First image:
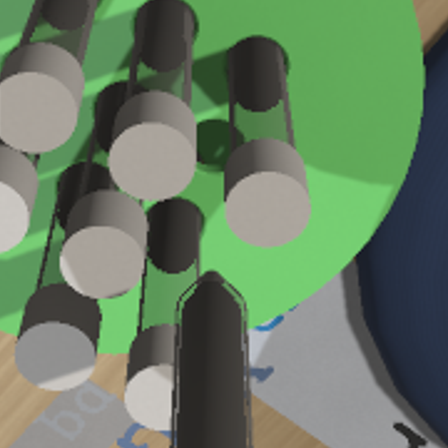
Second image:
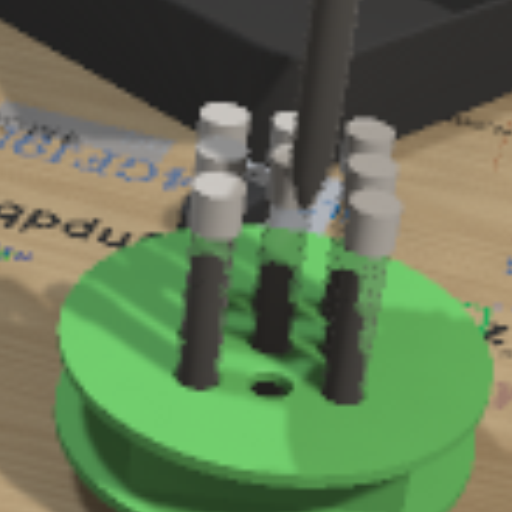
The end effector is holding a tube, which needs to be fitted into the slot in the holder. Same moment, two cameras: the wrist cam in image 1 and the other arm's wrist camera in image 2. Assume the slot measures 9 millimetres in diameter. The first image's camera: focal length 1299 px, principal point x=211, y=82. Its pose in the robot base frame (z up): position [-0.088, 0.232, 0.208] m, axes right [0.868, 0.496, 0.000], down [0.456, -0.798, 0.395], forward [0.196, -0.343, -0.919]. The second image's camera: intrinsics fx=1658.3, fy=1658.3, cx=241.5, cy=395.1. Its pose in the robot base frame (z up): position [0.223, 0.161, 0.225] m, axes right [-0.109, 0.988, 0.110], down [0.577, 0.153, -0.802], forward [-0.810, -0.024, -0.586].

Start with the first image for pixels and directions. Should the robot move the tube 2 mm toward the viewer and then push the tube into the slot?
No. That move goes the wrong way. Move the tube 2 mm away from the viewer. Then slide it straight in.
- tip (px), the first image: x=211, y=277
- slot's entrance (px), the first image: x=213, y=147
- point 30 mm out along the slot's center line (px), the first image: x=214, y=251
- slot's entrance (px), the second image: x=269, y=383
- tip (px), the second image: x=303, y=210
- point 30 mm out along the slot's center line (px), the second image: x=289, y=254
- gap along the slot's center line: 39 mm
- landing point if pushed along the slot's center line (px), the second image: x=277, y=380
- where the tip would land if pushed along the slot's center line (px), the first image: x=211, y=136
